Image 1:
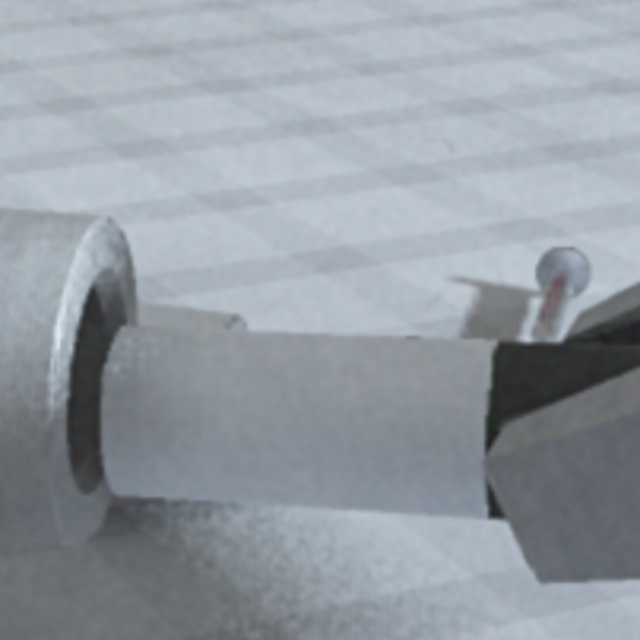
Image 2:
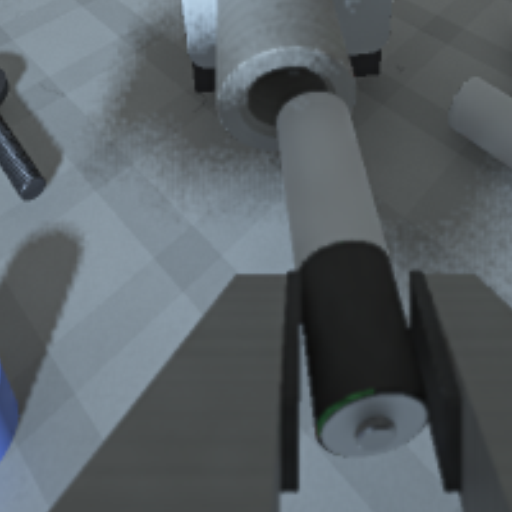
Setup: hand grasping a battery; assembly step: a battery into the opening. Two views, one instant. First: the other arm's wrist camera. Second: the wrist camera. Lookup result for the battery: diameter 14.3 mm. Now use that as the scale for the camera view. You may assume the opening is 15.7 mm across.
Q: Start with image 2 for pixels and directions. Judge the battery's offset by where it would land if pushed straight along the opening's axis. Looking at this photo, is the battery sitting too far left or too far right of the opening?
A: It's sitting too far right.
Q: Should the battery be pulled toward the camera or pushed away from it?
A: pulled
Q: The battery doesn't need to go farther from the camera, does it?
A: No, it doesn't.
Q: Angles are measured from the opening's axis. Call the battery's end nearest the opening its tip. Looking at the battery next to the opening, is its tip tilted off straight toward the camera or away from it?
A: Its tip is tilted off away from the camera.
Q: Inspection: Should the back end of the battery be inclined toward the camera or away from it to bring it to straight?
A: The back end should be inclined 3.0° away from the camera.
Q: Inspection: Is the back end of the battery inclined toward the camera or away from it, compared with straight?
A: The back end is inclined 3.0° toward the camera.
